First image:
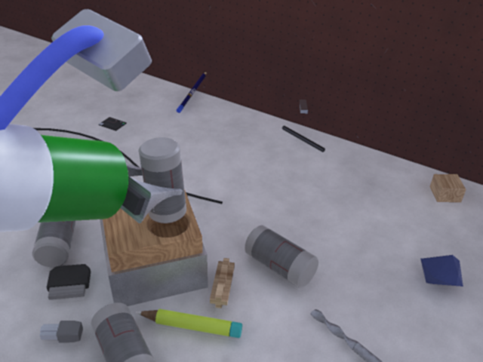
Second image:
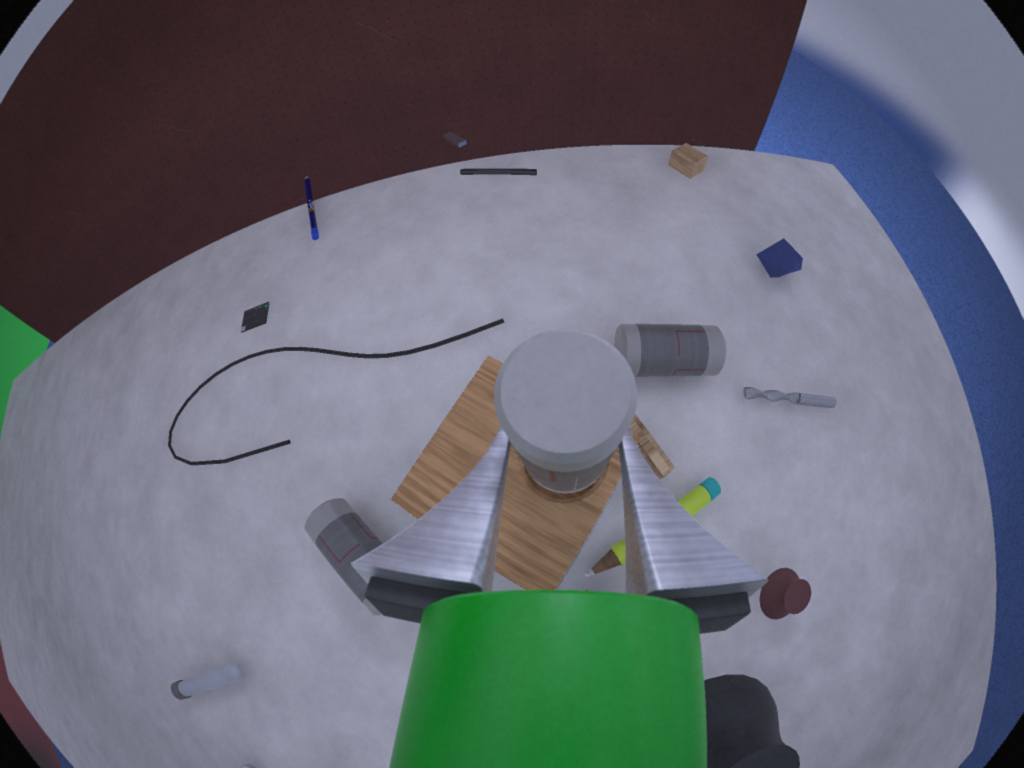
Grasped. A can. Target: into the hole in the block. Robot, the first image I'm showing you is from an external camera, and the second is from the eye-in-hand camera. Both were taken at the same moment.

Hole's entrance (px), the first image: (168, 222)
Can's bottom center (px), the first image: (167, 212)
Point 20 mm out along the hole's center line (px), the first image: (167, 206)
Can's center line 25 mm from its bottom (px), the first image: (164, 190)
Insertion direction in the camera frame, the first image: [-0.02, 0.79, 0.61]
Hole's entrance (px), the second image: (564, 457)
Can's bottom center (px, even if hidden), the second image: (565, 452)
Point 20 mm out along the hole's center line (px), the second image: (566, 448)
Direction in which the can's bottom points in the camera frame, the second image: [0.13, 0.38, 0.92]
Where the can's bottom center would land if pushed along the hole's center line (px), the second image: (563, 457)
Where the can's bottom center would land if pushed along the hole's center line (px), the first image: (168, 222)
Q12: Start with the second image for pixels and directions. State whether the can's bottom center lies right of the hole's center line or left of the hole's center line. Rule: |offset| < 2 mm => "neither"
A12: neither
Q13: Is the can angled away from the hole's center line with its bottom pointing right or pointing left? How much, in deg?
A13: 3 degrees right
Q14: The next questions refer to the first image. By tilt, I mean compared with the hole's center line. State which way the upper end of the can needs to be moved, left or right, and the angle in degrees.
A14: Right, 2 degrees
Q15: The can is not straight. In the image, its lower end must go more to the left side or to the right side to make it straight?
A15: left
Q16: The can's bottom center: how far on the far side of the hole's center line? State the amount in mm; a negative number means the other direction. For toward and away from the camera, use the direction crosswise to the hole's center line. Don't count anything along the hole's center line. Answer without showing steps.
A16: 0.0
